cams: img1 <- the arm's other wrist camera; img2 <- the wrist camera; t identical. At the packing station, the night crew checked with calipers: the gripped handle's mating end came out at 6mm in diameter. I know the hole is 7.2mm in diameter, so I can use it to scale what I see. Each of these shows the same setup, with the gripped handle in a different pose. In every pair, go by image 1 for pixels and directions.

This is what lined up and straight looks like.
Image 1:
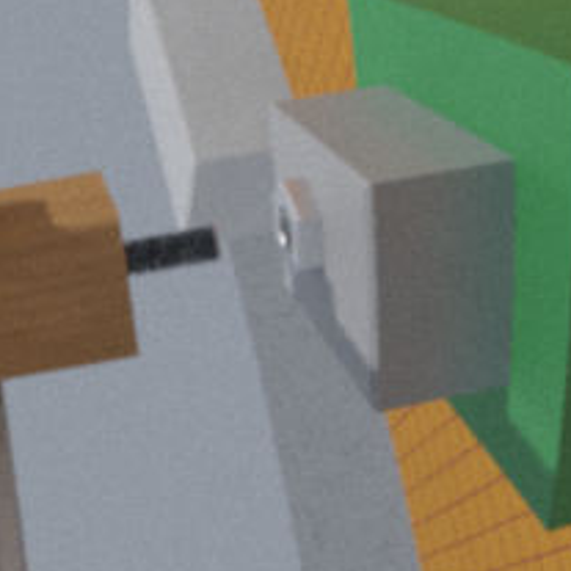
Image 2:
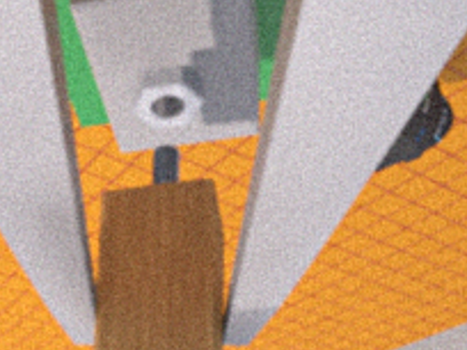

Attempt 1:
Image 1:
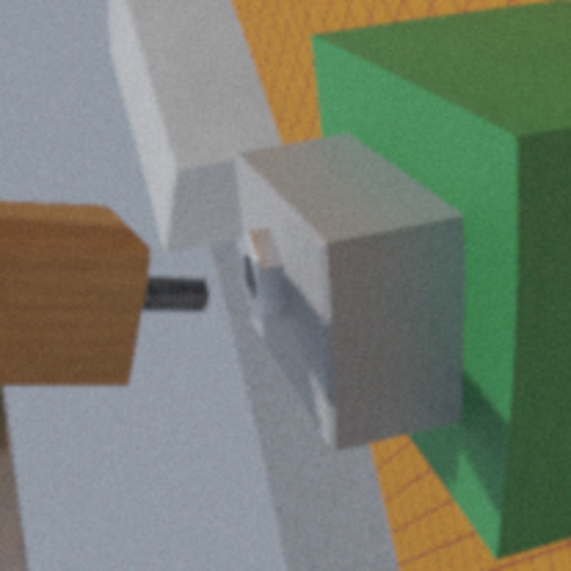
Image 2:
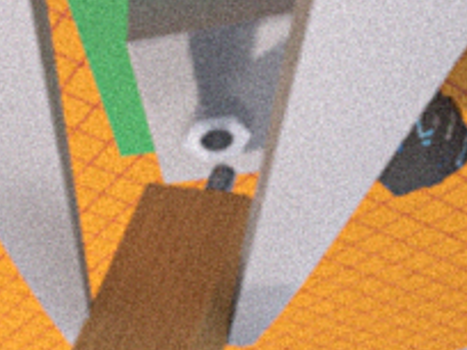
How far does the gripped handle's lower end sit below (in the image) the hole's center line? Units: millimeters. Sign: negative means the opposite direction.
1.4
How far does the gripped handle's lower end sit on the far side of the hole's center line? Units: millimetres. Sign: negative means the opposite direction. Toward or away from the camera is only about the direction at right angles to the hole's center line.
1.1
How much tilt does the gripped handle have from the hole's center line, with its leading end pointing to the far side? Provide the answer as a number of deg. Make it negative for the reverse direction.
16.0

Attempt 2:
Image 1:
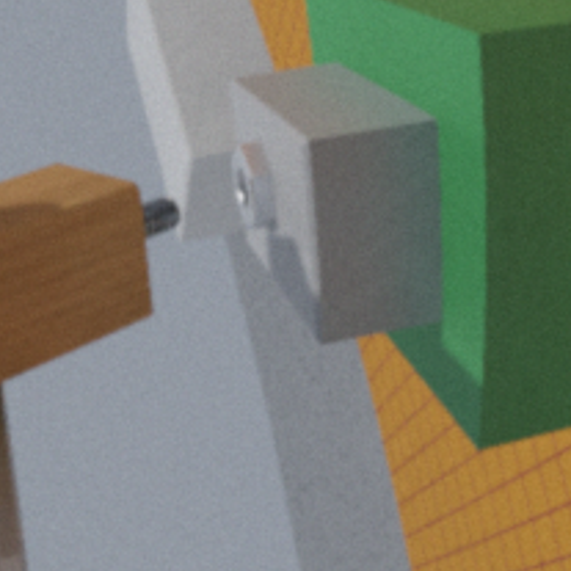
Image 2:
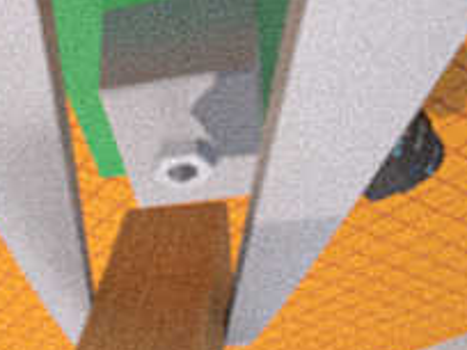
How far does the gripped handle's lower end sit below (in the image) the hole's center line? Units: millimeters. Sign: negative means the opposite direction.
1.7
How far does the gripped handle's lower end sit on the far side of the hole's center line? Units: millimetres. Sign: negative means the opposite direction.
-0.4
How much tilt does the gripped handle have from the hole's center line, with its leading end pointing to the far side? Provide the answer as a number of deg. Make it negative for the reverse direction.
30.7

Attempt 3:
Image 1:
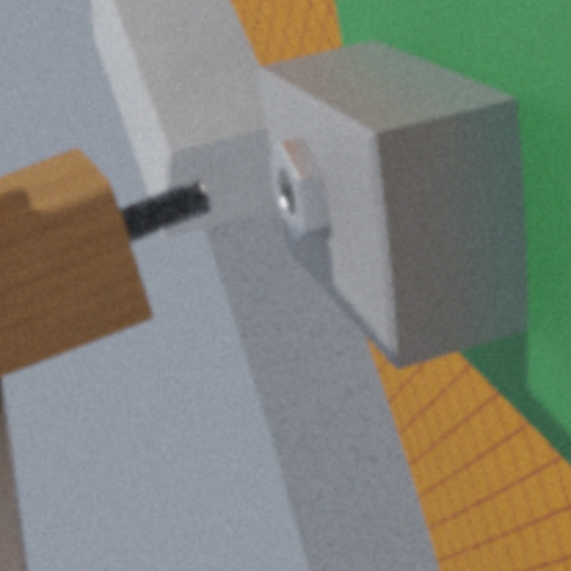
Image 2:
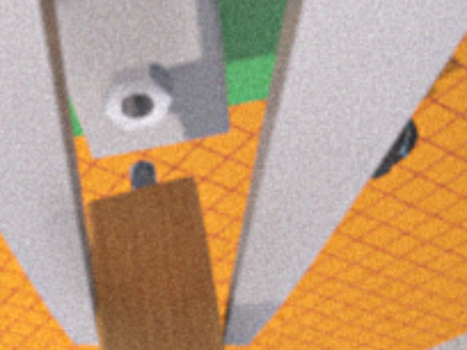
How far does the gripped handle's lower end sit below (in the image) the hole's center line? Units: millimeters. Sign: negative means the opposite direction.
-2.7
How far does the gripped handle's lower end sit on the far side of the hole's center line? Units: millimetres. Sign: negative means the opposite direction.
5.8
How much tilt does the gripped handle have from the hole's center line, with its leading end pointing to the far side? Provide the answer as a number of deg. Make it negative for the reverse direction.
1.9
